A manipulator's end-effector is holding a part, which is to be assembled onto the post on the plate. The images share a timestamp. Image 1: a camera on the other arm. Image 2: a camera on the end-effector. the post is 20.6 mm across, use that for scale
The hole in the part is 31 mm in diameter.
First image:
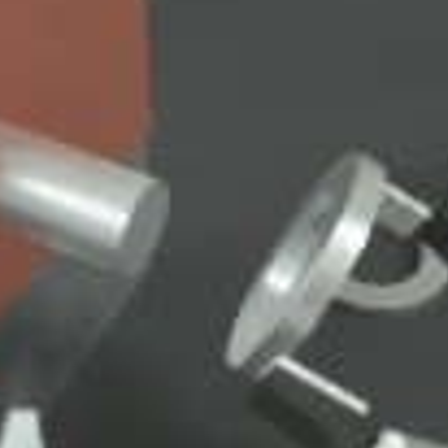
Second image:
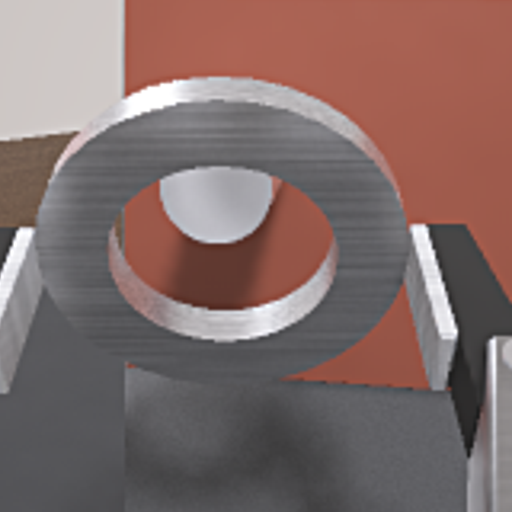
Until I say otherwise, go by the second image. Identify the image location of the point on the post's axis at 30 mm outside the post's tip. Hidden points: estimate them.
(178, 231)

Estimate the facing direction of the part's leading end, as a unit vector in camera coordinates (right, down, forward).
[0.00, -0.53, 0.85]

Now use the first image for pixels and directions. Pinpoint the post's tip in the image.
(144, 228)

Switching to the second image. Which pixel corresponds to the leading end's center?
(224, 232)

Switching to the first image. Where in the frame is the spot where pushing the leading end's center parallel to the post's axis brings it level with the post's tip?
(160, 206)

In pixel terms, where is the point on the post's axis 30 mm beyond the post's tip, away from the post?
(278, 280)

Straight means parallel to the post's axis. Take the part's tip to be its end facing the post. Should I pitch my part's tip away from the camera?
Yes.

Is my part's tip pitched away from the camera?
No.

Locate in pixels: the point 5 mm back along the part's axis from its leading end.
(312, 269)

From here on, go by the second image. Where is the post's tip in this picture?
(215, 188)

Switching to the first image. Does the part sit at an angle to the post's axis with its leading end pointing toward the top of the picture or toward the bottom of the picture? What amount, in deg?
Up, 9.6°

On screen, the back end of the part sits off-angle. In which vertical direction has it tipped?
Down

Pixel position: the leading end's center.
(291, 256)

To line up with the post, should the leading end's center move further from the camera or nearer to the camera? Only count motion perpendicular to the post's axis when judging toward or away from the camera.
Nearer

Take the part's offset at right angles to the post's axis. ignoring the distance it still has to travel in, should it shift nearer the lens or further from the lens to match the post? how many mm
nearer the lens, 4 mm

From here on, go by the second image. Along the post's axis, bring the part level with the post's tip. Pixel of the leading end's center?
(251, 188)

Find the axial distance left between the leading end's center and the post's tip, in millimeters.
30 mm

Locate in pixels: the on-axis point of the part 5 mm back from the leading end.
(223, 255)

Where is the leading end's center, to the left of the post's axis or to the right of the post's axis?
Right

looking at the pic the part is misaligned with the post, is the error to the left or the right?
to the right
